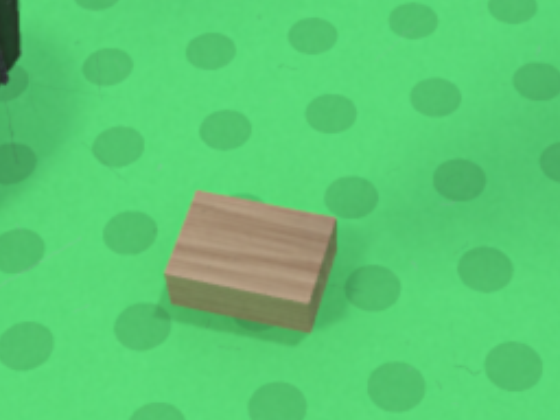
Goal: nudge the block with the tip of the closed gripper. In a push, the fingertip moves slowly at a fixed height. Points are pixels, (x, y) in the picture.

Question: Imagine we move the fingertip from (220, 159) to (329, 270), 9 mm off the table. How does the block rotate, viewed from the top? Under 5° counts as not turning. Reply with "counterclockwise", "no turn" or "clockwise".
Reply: clockwise
